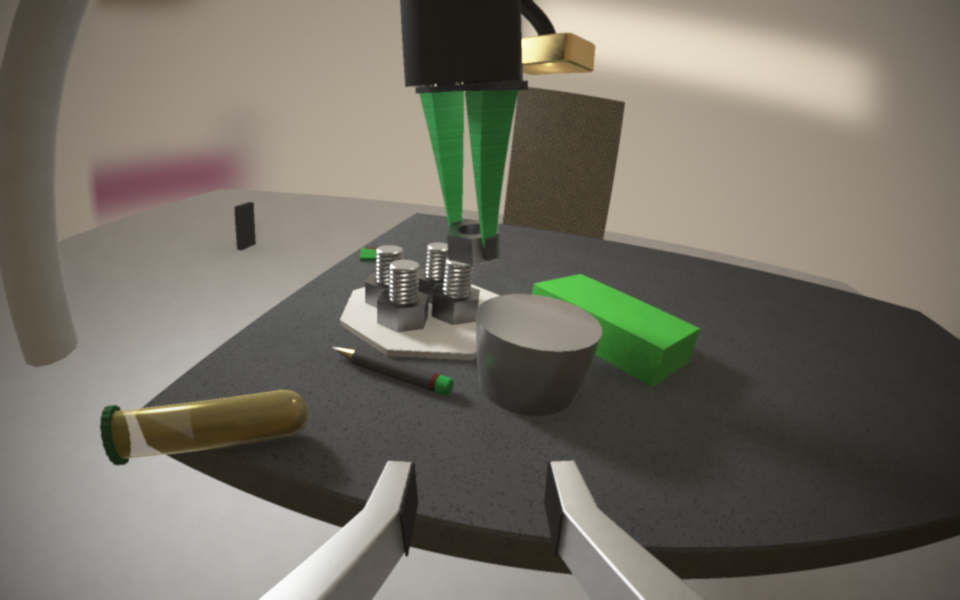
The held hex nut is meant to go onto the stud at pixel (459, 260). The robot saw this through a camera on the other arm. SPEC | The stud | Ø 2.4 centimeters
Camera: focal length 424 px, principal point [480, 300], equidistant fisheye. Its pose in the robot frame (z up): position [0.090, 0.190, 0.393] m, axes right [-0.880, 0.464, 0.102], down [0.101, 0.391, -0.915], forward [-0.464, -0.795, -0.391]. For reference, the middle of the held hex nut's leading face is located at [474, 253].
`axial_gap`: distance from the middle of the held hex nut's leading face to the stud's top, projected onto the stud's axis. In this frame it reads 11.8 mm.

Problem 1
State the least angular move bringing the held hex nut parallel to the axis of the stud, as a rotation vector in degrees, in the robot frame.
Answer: [1, -10, 0]

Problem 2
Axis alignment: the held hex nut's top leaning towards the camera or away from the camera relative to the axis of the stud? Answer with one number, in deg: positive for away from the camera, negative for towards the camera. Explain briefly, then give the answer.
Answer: If it were straight, the held hex nut would be seen about 73° from end-on
It's seen about 67° from end-on
Its top leans 73 - 67 = 6° towards the camera, so its lower end points away from the camera
Final answer: -6

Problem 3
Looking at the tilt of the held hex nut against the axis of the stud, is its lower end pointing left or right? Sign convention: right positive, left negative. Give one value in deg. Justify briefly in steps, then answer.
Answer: Lower end at [474, 253]
20 mm back along its center line: [473, 229]
If it were straight, that would be at [477, 228]
The difference has a component of 3.7 px left
At about 1.31 px/mm, that's 3.7 / 1.31 = 2.8 mm
Its top leans asin(2.8 / 20) = 8° that way, so its lower end points right
Final answer: 8

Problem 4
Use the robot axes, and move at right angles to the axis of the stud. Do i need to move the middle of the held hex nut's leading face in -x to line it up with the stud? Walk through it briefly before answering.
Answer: Move right ≈ -11.4 mm, along [-0.88, 0.47, 0.00]
Move away from the camera ≈ 16.4 mm, along [-0.47, -0.88, 0.00]
x: -11.4 × -0.88 + 16.4 × -0.47 = 2.3 mm
Final answer: no

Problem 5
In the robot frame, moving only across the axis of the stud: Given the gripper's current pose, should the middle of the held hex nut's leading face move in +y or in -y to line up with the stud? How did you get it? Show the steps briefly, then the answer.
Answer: Move right ≈ -11.4 mm, along [-0.88, 0.47, 0.00]
Move away from the camera ≈ 16.4 mm, along [-0.47, -0.88, 0.00]
y: -11.4 × 0.47 + 16.4 × -0.88 = -19.8 mm
Final answer: -y

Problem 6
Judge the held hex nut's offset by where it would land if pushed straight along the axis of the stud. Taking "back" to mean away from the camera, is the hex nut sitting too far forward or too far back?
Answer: too far forward

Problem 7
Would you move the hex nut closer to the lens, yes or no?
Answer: No

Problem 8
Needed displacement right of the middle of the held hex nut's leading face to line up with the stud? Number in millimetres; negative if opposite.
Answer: -11.4

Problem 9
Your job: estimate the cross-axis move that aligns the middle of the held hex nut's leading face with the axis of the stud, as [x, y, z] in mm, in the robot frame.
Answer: [2.5, -19.9, 0.0]
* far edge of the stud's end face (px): [460, 256]
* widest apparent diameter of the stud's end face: 26 px
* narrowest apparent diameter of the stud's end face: 8 px
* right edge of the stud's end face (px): [472, 261]
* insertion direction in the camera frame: [-0.10, 0.91, 0.39]
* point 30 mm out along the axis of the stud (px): [463, 224]
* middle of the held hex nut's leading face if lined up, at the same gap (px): [461, 246]
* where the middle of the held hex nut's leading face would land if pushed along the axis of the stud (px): [473, 268]
